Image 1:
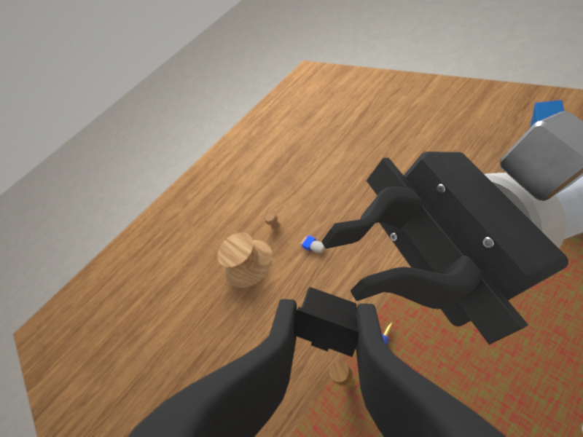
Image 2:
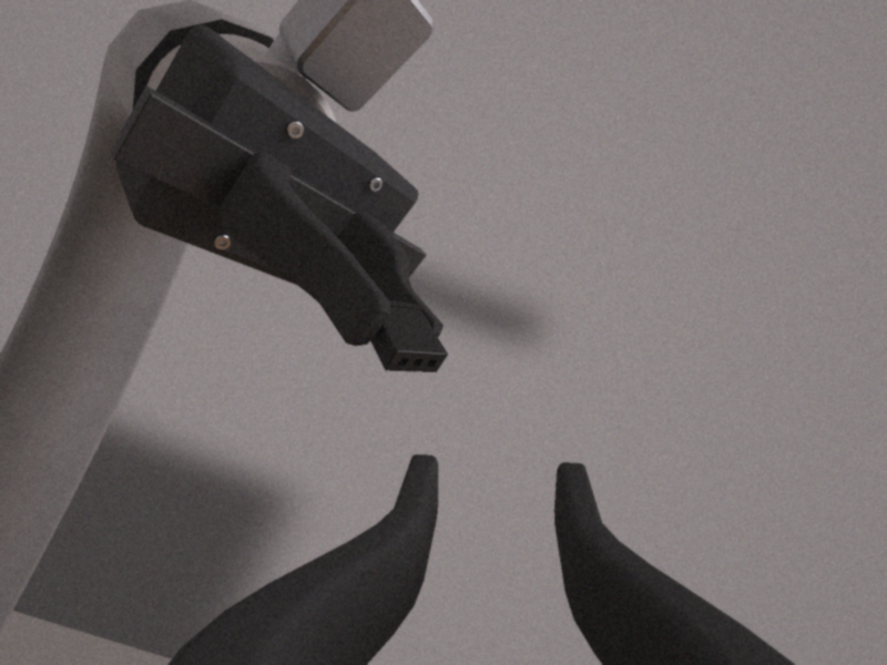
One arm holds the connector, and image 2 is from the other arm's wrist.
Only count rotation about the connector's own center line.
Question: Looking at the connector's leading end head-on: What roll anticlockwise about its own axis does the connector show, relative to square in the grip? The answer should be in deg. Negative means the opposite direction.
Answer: +16
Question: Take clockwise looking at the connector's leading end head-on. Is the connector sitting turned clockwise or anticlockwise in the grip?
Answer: Anticlockwise
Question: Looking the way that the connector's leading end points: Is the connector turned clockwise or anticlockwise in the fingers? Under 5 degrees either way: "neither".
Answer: Clockwise
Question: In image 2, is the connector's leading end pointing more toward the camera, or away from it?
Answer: Toward
